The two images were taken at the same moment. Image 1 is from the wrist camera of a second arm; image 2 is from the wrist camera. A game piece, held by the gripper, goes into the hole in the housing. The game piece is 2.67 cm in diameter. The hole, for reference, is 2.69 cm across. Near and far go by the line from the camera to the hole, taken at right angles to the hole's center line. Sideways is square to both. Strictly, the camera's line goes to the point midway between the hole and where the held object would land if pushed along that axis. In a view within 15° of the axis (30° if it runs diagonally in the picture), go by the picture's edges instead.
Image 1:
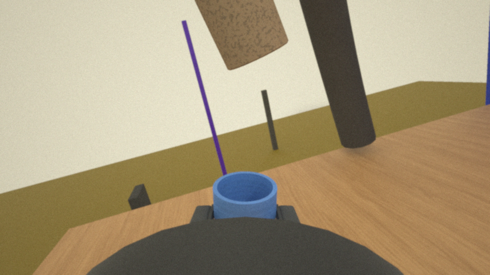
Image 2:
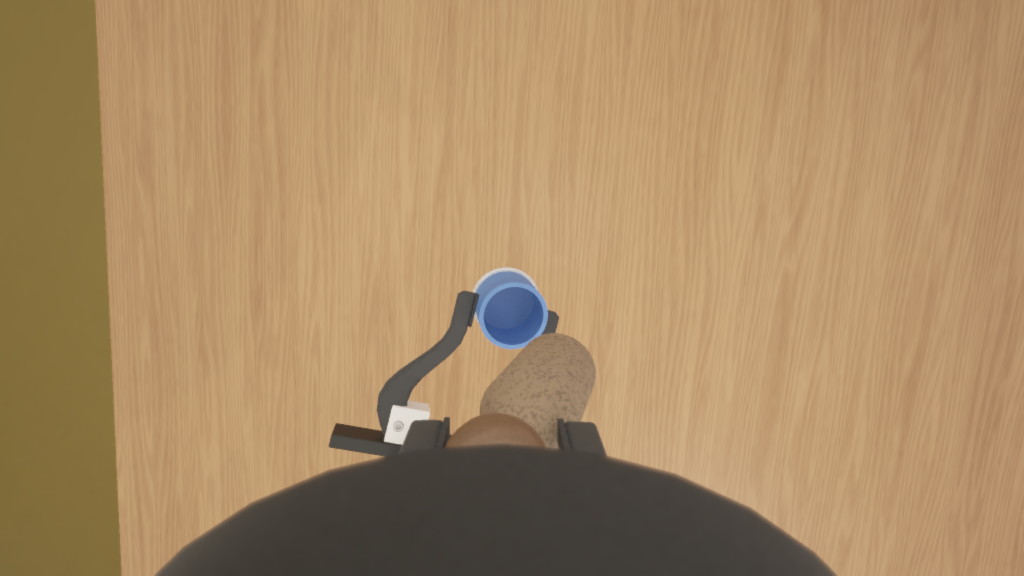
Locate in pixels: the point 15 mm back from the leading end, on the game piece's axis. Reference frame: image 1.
(241, 18)

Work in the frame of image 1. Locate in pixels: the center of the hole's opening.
(244, 185)

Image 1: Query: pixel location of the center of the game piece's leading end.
(257, 56)

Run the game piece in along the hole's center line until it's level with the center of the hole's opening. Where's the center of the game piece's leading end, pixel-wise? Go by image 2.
(524, 319)

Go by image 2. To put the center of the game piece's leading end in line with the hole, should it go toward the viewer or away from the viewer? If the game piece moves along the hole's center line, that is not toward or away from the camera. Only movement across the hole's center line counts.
Toward

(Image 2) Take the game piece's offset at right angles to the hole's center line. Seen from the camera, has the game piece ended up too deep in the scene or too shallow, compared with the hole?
Too deep

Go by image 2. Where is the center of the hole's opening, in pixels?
(513, 316)

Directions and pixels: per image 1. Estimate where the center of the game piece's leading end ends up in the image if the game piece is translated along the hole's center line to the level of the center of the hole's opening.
(255, 186)

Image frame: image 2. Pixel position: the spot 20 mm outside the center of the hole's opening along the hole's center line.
(521, 330)

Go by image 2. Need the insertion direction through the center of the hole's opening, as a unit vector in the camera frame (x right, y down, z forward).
[-0.16, -0.23, 0.96]

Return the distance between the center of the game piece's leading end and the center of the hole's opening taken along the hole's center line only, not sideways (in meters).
0.0596 m

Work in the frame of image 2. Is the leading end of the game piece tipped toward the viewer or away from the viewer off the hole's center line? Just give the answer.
Away

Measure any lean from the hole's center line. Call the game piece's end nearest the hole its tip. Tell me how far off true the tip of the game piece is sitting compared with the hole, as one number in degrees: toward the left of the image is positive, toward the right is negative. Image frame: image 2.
-20°

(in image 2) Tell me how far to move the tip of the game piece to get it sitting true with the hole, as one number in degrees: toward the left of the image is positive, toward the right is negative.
20°

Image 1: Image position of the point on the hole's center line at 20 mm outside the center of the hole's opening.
(244, 147)

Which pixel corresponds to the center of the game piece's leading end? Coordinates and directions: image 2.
(556, 371)

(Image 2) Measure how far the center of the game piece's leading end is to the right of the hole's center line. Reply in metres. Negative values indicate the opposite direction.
0.0034

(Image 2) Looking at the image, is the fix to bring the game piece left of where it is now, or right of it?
The fix is to bring it left.

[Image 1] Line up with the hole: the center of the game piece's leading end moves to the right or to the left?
Left
